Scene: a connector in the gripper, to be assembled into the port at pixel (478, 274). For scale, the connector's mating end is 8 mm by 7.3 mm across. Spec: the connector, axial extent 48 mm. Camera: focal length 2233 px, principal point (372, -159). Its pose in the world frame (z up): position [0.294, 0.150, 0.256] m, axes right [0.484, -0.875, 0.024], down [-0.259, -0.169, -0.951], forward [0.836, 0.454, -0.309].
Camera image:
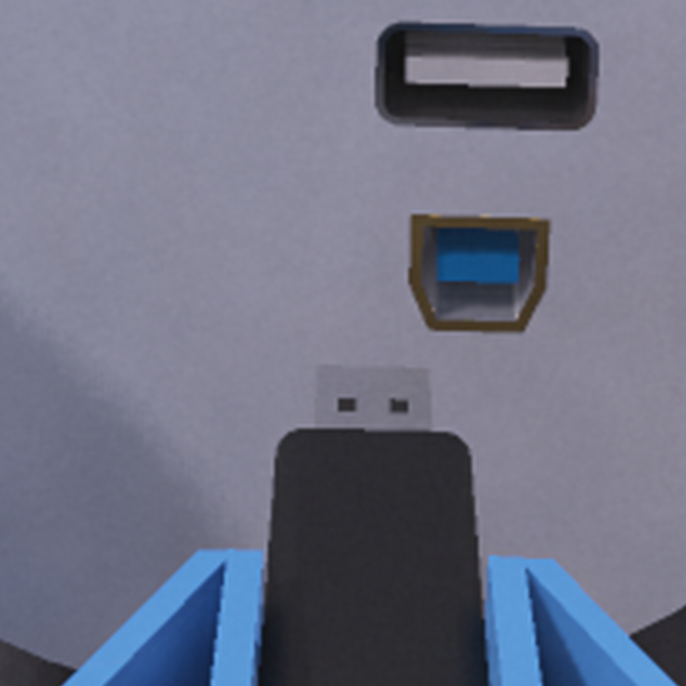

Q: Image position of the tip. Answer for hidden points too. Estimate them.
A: (371, 410)

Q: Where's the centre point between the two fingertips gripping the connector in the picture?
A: (372, 649)

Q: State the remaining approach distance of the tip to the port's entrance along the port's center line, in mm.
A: 15.6 mm

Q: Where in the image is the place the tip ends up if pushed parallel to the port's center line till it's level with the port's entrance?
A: (377, 301)

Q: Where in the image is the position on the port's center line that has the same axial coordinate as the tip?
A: (482, 382)

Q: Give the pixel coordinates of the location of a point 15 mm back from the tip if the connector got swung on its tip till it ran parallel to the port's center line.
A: (365, 537)

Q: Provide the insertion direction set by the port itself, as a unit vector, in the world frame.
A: [0.89, 0.46, 0.00]

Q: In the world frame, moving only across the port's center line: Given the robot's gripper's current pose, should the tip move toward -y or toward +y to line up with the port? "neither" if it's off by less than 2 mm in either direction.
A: -y

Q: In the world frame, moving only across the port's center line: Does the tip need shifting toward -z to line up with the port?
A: no

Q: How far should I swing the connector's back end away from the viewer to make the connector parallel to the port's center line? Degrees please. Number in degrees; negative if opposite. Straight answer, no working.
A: 2.7

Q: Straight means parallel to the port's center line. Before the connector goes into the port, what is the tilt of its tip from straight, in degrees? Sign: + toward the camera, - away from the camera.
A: -2.7°

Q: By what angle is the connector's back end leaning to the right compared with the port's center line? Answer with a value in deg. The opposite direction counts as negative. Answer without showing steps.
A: 1.5

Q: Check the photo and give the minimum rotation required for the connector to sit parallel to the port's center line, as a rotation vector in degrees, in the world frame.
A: [1, -2, -1]

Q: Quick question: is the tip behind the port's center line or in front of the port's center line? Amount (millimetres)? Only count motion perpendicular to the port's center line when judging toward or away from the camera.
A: behind, 2.4 mm

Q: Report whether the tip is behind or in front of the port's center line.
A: behind

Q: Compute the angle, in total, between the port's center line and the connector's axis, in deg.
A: 3.1 degrees
